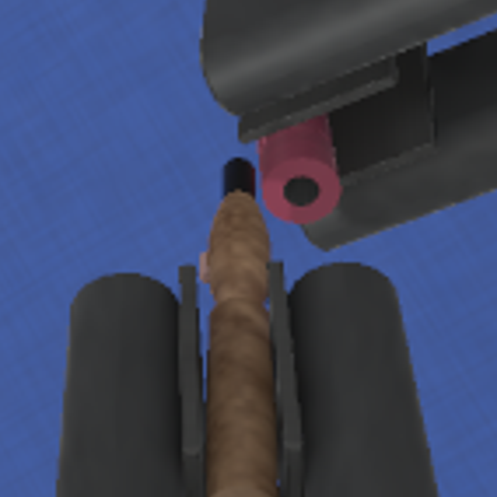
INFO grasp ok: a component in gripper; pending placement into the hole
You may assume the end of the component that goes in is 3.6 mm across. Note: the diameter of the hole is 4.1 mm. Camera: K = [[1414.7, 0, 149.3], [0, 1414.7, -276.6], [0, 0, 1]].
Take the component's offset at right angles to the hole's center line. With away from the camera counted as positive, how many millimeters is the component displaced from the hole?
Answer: -4.2 mm
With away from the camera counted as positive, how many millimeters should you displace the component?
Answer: 4.2 mm
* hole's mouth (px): (301, 191)
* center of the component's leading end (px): (238, 170)
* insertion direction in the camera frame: [0.01, -0.33, 0.94]
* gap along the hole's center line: 0.9 mm
